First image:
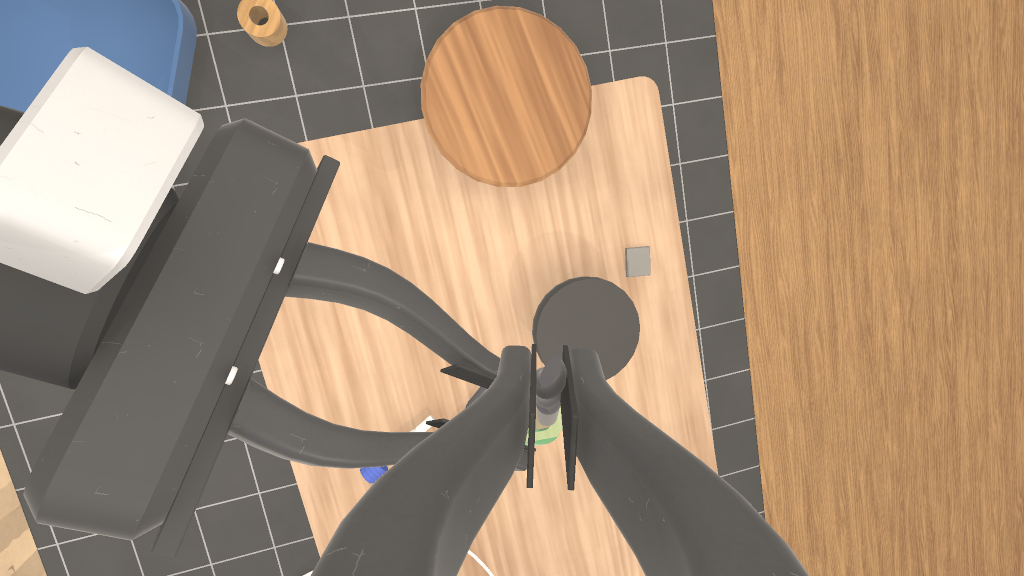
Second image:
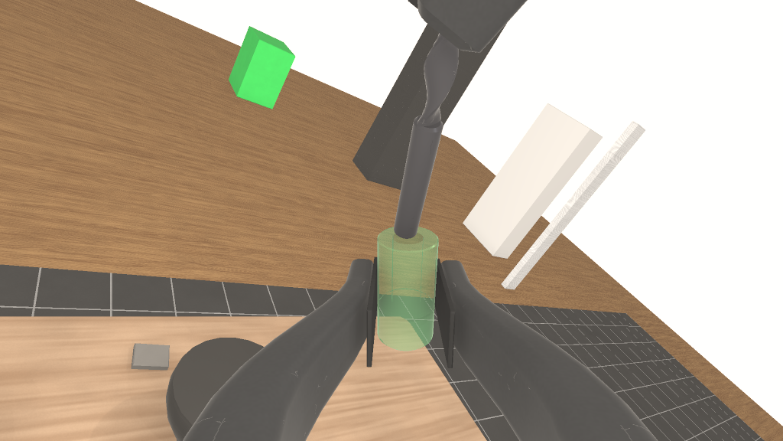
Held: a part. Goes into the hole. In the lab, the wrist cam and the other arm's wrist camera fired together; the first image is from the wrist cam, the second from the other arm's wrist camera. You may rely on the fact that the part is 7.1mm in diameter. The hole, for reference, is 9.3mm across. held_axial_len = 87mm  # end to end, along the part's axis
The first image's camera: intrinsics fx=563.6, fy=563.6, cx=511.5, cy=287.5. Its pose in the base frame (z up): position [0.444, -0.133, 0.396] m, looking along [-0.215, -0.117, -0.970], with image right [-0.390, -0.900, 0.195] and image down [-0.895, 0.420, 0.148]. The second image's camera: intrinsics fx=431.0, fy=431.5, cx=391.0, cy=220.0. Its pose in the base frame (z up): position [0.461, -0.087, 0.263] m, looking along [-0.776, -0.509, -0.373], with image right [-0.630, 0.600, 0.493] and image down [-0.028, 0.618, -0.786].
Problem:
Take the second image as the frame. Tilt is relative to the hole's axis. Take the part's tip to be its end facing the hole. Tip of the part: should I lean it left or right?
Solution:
Right.

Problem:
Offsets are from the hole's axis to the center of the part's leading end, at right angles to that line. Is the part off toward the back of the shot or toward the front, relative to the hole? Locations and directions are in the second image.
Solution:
Toward the back

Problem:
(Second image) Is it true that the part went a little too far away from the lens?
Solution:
Yes

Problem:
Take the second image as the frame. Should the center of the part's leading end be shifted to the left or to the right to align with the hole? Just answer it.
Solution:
right

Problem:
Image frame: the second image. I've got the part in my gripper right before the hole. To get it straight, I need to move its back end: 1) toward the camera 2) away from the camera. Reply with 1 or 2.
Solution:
2

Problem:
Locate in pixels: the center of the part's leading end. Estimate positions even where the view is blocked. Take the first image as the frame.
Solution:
[547, 415]

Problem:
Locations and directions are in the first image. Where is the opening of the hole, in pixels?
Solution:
[540, 417]

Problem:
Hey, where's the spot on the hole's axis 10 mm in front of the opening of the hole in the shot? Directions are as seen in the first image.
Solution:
[553, 414]

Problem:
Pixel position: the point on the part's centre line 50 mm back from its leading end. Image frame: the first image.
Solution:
[548, 396]

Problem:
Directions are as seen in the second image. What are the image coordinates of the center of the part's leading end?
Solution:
[405, 231]

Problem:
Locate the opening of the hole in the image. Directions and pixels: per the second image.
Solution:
[407, 237]

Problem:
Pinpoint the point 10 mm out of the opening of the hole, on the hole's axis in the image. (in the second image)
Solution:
[408, 206]

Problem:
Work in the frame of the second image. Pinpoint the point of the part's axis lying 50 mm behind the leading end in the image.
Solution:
[438, 79]

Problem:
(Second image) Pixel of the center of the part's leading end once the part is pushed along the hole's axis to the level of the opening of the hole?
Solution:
[405, 235]

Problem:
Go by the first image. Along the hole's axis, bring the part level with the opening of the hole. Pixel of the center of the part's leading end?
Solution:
[545, 416]

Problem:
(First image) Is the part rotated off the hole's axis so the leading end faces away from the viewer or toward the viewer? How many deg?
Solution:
away, 24 degrees

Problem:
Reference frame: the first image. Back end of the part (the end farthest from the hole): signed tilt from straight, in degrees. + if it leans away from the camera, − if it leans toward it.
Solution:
-24°
